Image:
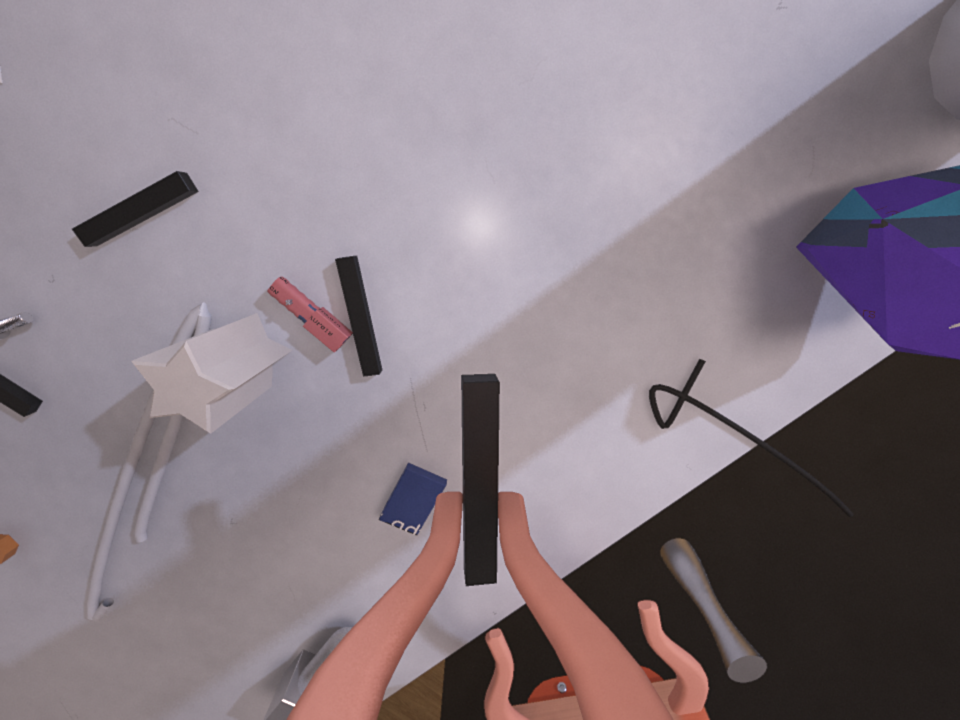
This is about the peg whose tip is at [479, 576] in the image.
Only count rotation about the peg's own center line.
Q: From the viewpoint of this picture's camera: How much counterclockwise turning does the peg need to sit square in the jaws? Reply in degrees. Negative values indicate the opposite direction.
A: -6.9
